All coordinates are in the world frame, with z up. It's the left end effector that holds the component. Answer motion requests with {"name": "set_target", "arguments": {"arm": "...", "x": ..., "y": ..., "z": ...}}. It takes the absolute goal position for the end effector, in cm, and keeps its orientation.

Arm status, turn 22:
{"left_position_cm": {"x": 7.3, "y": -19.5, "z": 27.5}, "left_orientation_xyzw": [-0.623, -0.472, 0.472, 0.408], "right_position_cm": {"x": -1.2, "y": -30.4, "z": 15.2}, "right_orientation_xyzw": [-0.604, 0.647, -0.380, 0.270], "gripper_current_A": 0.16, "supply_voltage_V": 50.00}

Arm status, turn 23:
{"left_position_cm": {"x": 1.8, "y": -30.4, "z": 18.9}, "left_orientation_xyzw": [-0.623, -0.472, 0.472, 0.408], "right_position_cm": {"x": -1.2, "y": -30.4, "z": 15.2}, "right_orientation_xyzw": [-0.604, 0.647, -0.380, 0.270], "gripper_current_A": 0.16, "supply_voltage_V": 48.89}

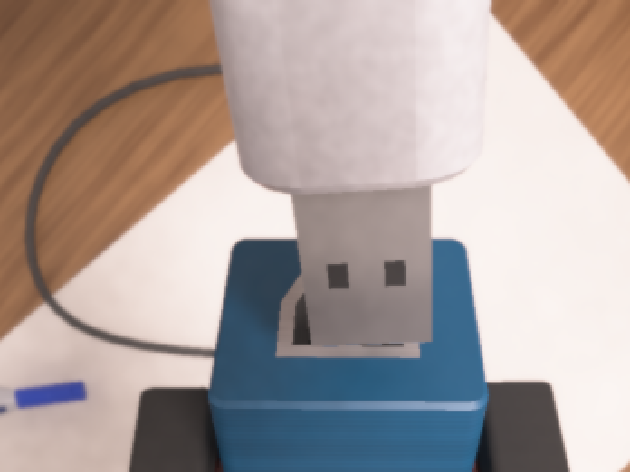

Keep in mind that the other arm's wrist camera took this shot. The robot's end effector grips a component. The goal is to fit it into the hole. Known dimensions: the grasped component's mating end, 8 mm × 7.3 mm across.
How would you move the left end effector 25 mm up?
{"name": "set_target", "arguments": {"arm": "left", "x": 1.8, "y": -30.4, "z": 21.4}}
